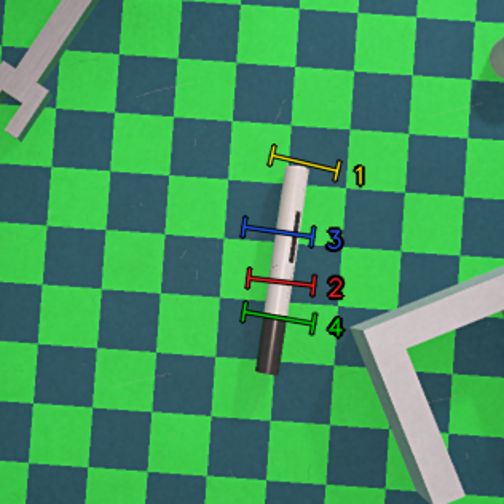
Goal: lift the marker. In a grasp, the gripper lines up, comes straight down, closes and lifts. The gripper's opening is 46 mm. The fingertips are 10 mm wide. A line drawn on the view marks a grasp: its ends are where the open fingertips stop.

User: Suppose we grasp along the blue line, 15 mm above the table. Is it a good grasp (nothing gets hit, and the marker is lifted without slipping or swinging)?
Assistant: No
